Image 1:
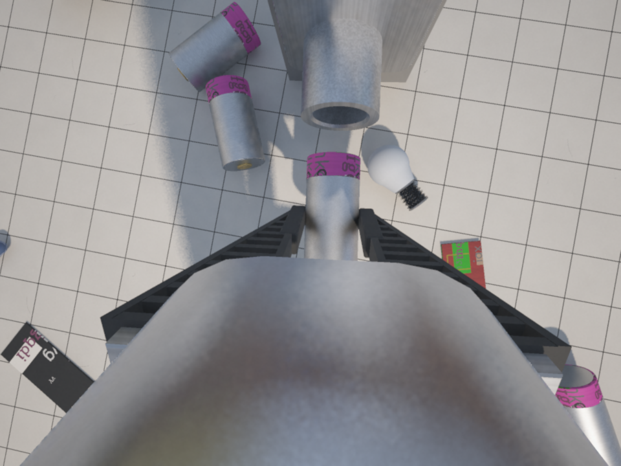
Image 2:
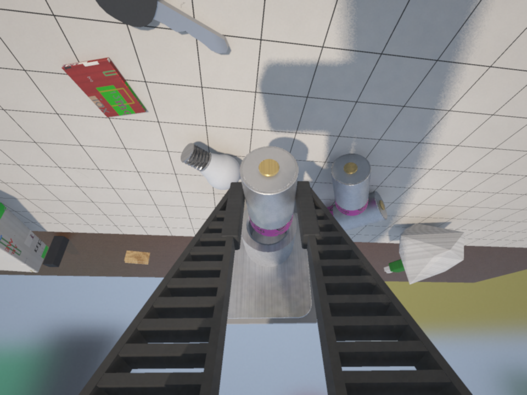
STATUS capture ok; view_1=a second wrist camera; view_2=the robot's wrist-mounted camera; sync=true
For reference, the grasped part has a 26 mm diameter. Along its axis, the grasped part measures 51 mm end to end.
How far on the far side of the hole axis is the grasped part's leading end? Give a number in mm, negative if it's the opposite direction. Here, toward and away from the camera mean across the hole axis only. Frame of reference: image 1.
-4

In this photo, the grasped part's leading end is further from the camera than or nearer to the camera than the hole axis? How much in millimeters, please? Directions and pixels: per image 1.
4 mm nearer
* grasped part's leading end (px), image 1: (333, 158)
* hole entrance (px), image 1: (339, 118)
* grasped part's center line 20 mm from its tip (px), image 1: (332, 199)
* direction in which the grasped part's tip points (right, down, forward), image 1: [0.03, -1.00, 0.02]
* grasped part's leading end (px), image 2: (271, 216)
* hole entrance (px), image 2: (268, 224)
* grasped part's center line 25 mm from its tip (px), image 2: (270, 196)
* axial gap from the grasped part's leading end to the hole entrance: 21 mm
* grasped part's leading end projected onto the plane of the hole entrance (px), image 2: (271, 229)
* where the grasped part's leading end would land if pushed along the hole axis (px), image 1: (335, 115)
